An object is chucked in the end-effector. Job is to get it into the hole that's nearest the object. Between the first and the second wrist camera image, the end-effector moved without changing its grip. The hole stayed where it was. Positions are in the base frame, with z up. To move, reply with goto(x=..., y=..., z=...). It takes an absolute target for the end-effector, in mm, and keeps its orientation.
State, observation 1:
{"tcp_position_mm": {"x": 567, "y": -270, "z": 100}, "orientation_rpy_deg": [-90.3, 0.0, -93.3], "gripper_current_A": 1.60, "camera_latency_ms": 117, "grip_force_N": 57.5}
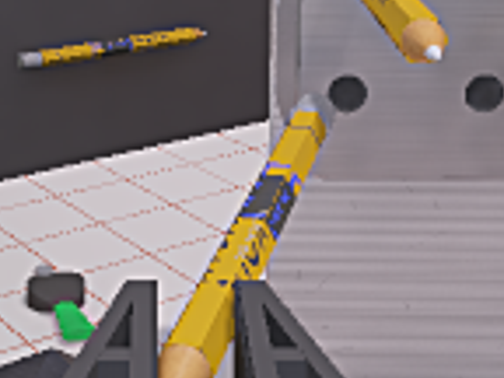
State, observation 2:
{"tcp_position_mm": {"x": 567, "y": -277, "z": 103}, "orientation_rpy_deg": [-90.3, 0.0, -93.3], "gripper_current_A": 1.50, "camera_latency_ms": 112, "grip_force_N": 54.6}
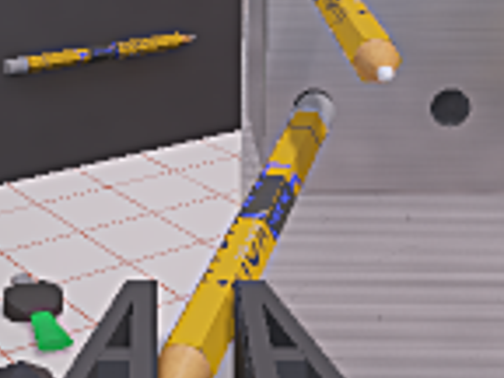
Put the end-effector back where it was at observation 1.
goto(x=567, y=-270, z=100)

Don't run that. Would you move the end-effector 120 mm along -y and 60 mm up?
goto(x=567, y=-397, z=163)
